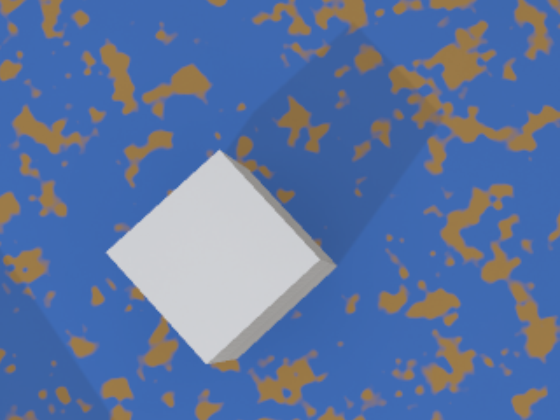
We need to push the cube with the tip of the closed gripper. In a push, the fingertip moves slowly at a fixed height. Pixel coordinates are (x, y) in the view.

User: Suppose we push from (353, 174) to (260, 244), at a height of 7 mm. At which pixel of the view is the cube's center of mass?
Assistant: (228, 259)

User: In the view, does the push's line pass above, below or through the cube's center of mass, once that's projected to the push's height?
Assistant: Through it

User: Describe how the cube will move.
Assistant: It slides along with almost no turn.
